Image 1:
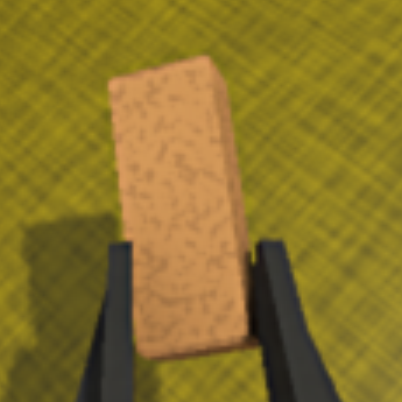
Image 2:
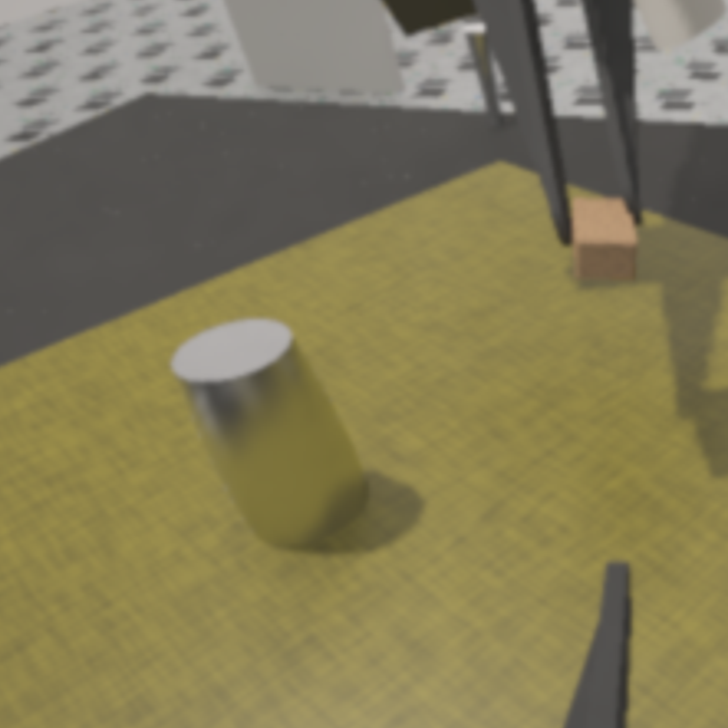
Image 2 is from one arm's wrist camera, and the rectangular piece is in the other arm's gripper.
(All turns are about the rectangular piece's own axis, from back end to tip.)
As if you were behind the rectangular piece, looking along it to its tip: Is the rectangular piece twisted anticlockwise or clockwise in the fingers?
Anticlockwise
